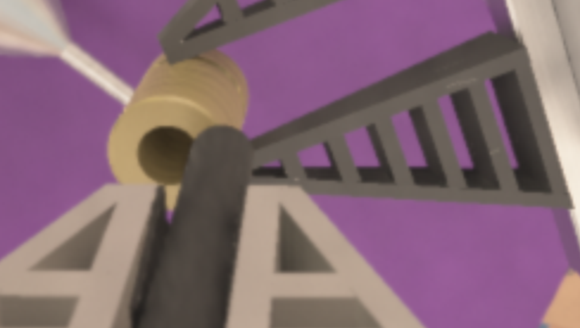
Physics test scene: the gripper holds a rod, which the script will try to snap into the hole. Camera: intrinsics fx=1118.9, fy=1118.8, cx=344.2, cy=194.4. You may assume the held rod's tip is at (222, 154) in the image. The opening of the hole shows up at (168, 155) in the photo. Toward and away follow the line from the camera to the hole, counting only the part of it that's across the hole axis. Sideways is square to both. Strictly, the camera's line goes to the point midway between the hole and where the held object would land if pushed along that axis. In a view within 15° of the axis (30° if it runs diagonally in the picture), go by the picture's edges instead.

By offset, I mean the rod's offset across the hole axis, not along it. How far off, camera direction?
3.4 mm too close to the camera.

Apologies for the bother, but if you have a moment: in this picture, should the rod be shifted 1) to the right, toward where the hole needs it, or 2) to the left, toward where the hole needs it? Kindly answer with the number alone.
2

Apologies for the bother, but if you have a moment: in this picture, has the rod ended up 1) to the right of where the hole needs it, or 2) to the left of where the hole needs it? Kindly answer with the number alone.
1

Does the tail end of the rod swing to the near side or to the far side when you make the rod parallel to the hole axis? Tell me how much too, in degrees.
near side, 0.9 deg

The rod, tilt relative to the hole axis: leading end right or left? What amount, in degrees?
left, 2.2 deg

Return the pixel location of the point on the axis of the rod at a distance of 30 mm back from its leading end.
(193, 284)

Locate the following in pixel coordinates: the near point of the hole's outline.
(179, 127)

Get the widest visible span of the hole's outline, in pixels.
65 px

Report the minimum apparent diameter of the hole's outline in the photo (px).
59 px

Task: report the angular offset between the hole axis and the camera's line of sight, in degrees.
22.8 deg

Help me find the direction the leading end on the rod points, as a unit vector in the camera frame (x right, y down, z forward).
[-0.02, -0.41, 0.91]

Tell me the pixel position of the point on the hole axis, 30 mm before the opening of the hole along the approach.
(115, 274)

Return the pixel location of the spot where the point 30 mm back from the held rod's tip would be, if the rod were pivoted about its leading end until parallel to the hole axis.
(183, 275)

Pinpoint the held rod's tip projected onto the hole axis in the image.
(166, 161)

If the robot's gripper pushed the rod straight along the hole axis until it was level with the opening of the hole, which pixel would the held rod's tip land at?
(224, 148)
